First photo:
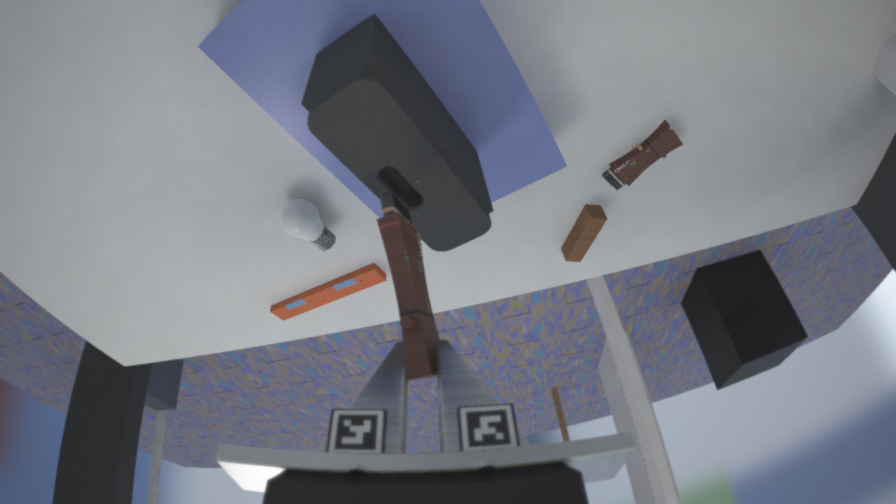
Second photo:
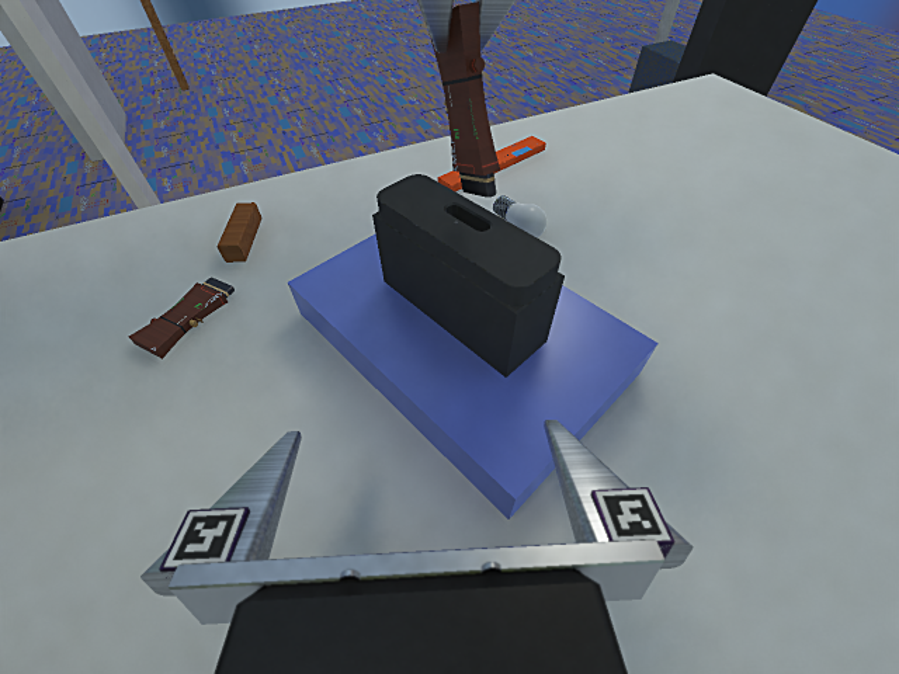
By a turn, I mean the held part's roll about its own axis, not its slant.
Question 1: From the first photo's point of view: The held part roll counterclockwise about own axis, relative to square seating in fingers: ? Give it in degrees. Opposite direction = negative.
15
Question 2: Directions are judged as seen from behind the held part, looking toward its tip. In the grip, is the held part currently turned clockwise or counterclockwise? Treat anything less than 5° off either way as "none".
counterclockwise
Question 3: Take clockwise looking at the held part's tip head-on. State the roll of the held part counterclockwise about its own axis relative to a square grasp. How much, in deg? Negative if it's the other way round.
-15
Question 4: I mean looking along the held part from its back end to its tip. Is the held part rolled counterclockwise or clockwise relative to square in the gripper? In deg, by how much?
counterclockwise, 15°
